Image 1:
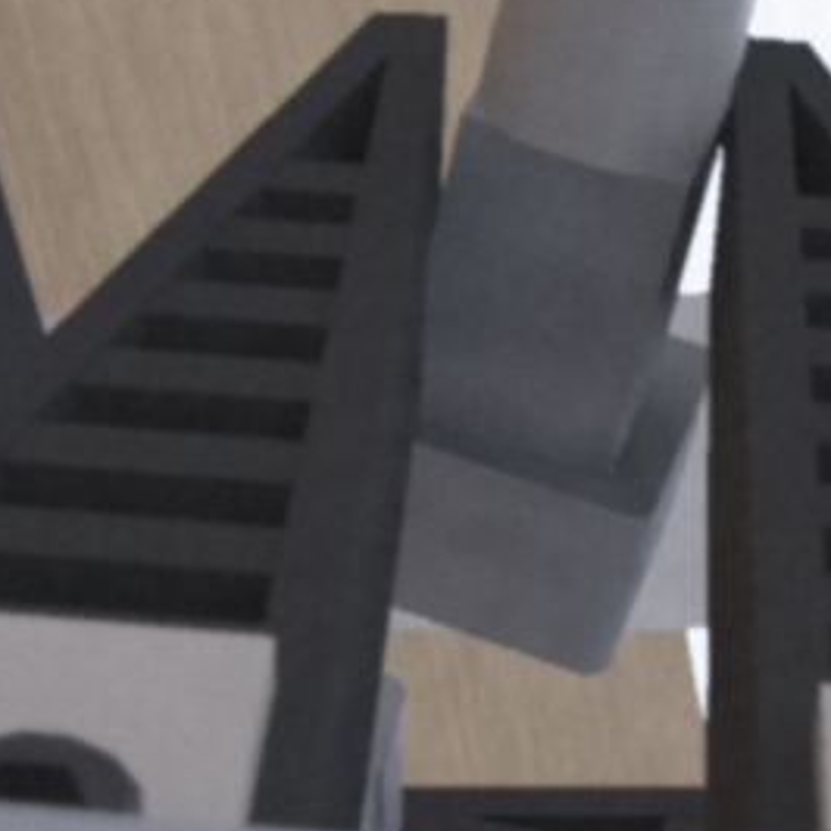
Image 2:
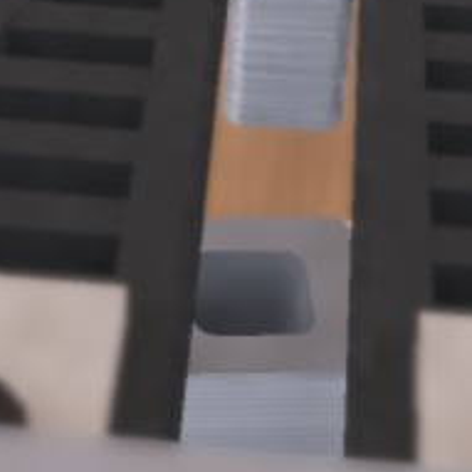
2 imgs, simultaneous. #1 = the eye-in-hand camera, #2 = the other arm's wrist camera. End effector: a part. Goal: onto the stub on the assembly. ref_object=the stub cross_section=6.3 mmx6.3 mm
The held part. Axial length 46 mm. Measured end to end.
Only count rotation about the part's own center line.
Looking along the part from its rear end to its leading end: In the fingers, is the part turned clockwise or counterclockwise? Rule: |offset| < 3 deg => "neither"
clockwise

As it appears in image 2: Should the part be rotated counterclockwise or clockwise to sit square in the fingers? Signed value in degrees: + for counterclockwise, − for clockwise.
-12

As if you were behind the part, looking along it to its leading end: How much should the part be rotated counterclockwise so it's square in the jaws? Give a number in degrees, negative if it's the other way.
+12

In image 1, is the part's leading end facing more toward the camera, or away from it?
away
